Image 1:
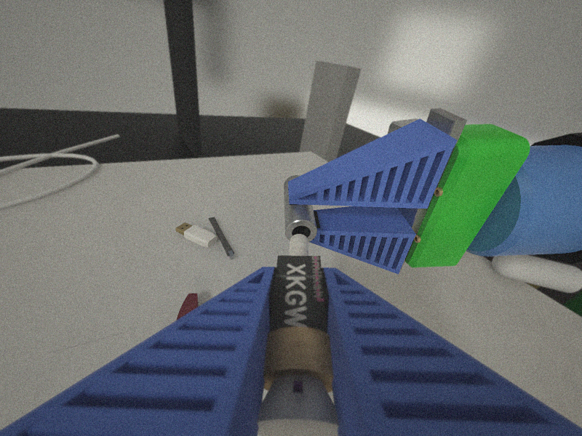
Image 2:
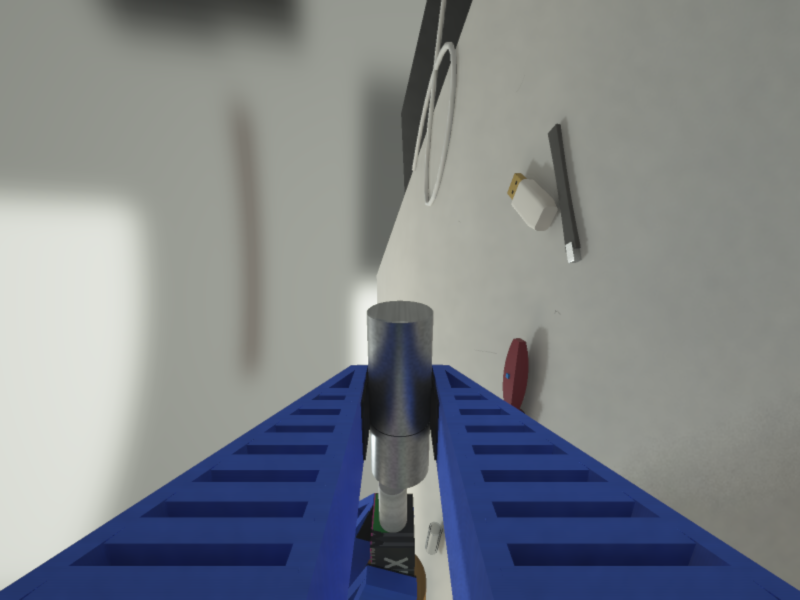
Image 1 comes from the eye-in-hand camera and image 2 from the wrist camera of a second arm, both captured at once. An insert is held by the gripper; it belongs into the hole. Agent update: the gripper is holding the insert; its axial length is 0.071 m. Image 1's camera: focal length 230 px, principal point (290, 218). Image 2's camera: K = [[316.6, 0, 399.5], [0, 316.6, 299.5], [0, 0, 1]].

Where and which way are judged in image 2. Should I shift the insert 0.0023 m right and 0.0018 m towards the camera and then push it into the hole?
No. Tilt the insert's rear end 4° towards the camera, pivoting on its tip. Then make that move, and push it straight in.
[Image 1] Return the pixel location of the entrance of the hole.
(301, 232)
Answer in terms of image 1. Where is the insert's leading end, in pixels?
(299, 240)
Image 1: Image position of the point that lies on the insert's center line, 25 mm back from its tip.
(298, 282)
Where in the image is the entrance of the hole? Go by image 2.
(400, 465)
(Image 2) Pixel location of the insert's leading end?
(392, 482)
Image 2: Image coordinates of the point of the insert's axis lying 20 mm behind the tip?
(393, 525)
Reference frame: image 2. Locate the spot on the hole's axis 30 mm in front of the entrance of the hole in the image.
(400, 539)
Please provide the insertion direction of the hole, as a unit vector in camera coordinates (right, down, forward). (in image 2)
[0.00, -0.96, -0.29]
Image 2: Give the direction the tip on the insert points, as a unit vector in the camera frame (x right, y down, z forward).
[0.00, -0.93, -0.36]
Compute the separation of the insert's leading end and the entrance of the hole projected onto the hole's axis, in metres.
0.0081
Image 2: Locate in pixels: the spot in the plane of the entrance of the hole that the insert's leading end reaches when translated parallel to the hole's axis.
(392, 461)
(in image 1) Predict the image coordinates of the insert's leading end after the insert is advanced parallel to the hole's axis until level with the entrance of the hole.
(298, 229)
